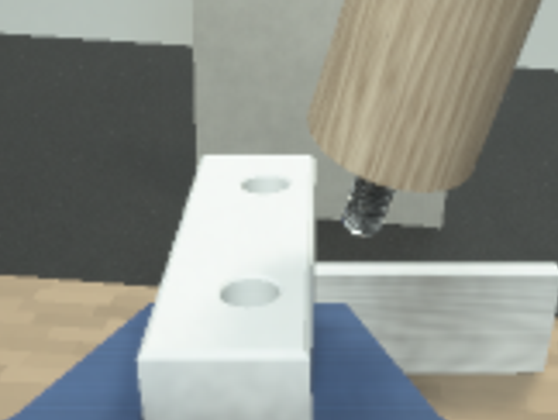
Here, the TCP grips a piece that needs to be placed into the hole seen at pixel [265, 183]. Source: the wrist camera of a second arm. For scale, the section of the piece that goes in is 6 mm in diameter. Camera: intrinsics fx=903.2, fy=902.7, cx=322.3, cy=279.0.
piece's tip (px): [360, 223]
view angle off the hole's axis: 67°
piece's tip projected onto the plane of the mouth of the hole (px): [360, 230]
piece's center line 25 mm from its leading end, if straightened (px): [364, 47]
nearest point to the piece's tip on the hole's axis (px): [264, 177]
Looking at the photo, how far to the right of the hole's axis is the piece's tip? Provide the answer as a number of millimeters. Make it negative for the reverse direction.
14
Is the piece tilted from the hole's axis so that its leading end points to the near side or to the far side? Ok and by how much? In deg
far side, 13°
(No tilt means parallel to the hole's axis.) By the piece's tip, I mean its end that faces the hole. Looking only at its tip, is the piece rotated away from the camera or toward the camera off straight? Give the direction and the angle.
Away from the camera, 13°
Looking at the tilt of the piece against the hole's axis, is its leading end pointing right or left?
left
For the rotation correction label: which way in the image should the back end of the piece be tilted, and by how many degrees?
Left, 14°
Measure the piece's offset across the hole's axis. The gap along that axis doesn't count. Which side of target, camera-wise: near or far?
Near.
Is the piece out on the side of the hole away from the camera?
No
